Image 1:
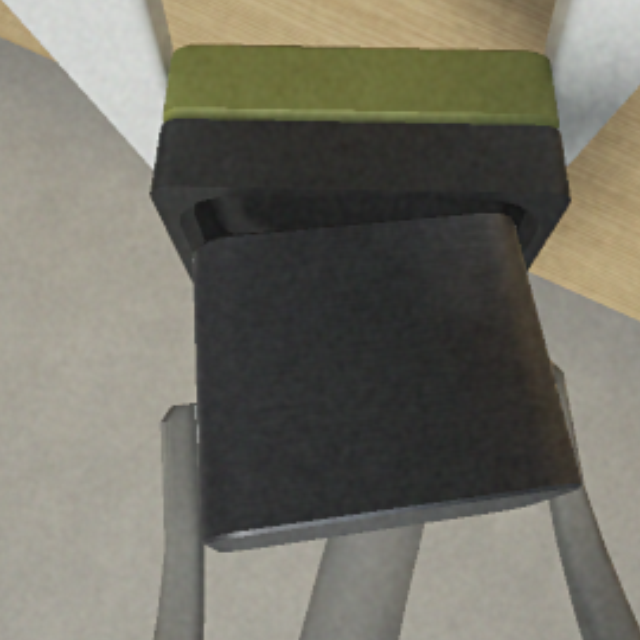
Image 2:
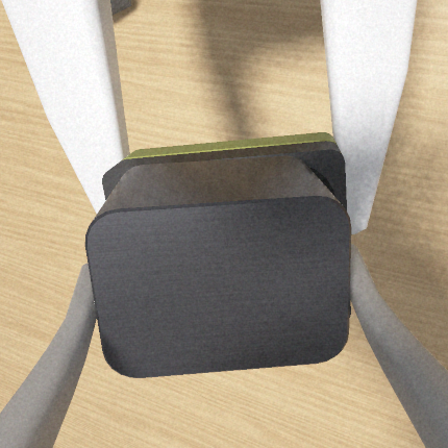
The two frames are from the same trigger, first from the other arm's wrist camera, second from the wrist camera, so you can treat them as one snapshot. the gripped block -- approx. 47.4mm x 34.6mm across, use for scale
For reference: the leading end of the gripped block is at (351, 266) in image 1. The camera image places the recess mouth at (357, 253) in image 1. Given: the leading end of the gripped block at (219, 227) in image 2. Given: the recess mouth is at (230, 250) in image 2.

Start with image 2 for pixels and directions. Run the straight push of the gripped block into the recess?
Not yet. Swing the gripped block's rear end 7.4° left and 3.3° to the far side, pivoting on its leading end. Twist it 3.3° counterclockwise, as seen from its rear end. Move the gripped block 4 mm right and 8 mm to the far side. Then guide it straight in.

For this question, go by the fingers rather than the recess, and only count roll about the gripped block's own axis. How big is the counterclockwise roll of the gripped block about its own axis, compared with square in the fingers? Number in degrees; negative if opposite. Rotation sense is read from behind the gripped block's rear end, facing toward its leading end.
0.0

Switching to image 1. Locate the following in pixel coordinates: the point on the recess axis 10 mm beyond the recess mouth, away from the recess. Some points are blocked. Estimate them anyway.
(357, 309)

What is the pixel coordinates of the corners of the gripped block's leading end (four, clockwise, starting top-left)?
(191, 238), (519, 207), (470, 287), (212, 314)

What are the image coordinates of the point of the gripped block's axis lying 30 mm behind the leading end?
(379, 468)

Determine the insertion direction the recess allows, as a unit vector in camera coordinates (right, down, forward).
[0.01, -0.87, 0.50]

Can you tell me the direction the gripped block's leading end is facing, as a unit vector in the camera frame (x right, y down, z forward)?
[-0.14, -0.86, 0.49]

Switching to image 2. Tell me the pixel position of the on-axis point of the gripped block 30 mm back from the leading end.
(222, 277)

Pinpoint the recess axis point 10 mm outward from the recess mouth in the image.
(226, 265)

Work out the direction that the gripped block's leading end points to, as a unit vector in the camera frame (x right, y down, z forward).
[-0.07, -0.33, 0.94]

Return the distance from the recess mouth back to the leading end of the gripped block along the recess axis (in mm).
6 mm

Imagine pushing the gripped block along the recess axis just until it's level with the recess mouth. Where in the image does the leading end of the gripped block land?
(221, 220)

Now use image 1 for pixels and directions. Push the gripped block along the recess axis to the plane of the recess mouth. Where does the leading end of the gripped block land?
(351, 233)
